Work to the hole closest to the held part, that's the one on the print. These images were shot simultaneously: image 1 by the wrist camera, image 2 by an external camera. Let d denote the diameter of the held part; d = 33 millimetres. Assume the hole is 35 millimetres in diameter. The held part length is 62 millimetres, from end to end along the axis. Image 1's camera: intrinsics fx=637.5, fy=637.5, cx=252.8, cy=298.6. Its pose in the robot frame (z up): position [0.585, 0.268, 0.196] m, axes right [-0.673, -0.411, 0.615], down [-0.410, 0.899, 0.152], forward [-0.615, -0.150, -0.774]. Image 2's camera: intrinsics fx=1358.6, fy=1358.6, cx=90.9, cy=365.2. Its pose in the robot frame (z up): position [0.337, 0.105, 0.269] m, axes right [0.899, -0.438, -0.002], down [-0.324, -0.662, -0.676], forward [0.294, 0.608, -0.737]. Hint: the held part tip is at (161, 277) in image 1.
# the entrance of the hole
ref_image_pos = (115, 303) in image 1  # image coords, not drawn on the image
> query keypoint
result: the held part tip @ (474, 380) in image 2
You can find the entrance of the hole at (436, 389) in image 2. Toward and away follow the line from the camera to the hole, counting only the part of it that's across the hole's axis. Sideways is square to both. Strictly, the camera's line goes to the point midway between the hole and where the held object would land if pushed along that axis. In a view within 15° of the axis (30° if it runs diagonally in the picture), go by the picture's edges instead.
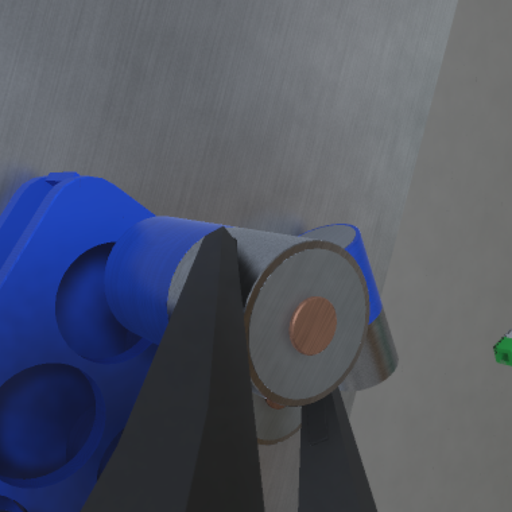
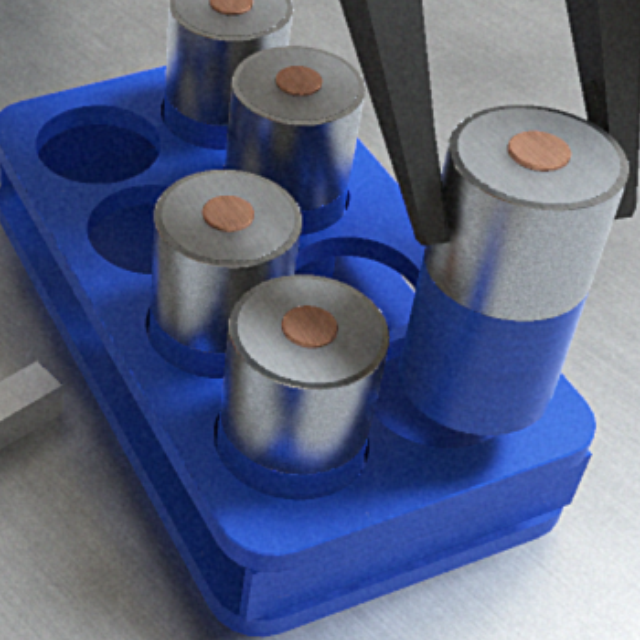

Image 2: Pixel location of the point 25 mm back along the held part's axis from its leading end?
(498, 296)
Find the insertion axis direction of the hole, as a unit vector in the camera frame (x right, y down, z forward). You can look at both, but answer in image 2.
[0.00, 0.68, 0.74]
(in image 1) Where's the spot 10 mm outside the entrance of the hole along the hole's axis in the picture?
(132, 309)
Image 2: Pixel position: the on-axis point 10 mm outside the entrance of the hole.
(445, 360)
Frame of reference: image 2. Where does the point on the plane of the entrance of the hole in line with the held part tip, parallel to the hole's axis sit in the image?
(461, 423)
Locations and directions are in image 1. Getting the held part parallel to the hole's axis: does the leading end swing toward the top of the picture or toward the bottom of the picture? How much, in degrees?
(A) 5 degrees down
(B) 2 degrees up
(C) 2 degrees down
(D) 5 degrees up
C
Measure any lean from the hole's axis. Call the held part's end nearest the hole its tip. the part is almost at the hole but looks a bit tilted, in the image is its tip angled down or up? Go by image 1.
its tip is angled up.
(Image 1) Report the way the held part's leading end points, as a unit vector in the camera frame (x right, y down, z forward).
[-0.59, -0.18, 0.79]
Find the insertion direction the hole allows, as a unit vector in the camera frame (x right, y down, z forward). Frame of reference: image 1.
[-0.61, -0.15, 0.77]
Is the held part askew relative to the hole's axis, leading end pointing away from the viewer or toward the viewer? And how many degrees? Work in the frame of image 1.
away, 1 degree
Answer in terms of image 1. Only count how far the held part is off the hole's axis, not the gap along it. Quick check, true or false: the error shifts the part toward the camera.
False
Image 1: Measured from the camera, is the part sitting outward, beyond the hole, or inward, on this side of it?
Outward
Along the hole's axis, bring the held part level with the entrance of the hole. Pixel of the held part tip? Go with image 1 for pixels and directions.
(135, 271)
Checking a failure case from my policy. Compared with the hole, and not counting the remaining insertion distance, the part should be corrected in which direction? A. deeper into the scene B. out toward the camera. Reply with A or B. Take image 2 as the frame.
A
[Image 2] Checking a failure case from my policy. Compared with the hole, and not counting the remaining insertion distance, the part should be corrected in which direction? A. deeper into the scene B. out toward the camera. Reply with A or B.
A
